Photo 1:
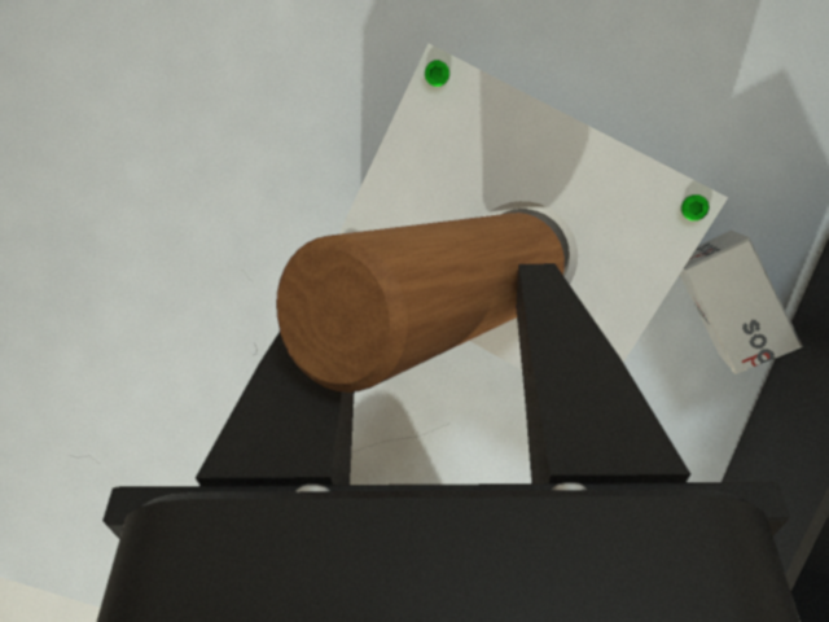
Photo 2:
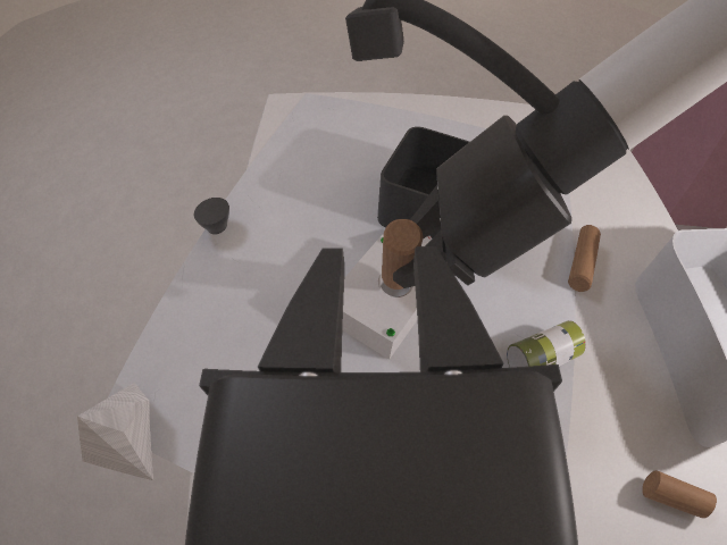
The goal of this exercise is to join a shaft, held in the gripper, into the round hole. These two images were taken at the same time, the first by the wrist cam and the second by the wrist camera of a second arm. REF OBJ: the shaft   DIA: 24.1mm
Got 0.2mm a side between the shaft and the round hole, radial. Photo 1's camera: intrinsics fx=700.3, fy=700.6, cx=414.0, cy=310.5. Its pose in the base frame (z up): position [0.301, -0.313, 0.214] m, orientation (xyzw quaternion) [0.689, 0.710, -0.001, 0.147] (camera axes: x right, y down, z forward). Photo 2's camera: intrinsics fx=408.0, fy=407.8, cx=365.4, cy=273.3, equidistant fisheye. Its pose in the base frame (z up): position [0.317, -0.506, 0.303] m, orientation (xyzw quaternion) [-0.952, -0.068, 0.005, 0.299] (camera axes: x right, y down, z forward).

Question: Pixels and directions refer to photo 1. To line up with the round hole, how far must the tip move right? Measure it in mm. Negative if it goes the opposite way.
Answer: 0.0
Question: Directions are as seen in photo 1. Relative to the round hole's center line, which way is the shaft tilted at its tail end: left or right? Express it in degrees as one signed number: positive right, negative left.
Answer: -16.9
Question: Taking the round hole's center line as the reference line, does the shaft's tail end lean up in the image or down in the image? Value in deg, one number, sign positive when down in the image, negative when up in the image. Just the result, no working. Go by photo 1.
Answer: -0.8
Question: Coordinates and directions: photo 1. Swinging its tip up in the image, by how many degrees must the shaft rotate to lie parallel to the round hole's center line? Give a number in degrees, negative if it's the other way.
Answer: 0.8
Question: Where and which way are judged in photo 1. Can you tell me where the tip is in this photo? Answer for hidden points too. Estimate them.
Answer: [518, 262]
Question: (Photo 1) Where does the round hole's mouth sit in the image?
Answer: [521, 257]
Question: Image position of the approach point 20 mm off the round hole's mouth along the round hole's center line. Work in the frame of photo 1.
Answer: [515, 268]
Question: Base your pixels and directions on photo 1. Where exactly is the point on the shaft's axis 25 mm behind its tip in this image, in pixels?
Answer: [477, 274]
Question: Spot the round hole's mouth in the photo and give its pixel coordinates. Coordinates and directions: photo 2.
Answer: [395, 282]
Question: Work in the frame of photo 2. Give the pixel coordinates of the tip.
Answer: [396, 275]
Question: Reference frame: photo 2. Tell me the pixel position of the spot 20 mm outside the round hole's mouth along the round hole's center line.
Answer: [398, 267]
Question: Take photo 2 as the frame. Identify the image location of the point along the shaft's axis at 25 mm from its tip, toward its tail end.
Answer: [398, 264]
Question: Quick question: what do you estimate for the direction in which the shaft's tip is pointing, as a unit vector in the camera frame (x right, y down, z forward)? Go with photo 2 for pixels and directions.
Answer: [0.02, 0.31, 0.95]
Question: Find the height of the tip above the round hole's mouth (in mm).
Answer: 9.6
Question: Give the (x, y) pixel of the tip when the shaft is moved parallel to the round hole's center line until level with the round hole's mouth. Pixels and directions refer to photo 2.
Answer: [395, 282]
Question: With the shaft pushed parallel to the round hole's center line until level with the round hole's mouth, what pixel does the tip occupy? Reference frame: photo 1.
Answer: [521, 257]
